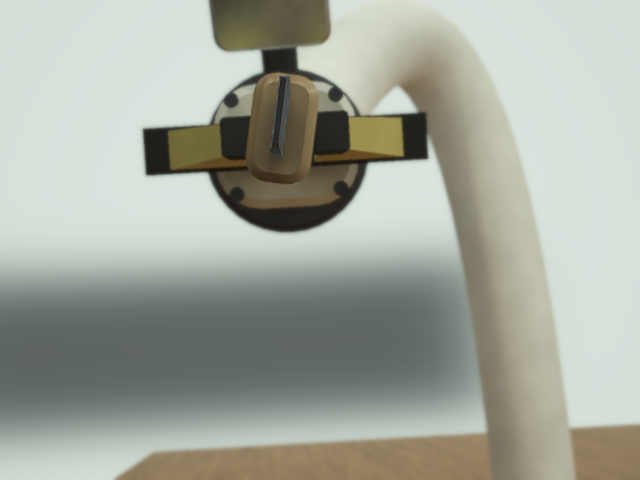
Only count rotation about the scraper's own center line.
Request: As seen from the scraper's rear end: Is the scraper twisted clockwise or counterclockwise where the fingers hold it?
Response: counterclockwise
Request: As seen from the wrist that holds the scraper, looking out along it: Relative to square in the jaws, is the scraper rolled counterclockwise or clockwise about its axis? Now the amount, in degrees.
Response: counterclockwise, 11 deg
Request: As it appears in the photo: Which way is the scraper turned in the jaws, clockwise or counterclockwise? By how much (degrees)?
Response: clockwise, 11 deg
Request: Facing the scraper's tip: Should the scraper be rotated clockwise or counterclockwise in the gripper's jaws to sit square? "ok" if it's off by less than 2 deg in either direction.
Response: counterclockwise
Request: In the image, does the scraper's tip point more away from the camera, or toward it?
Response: toward
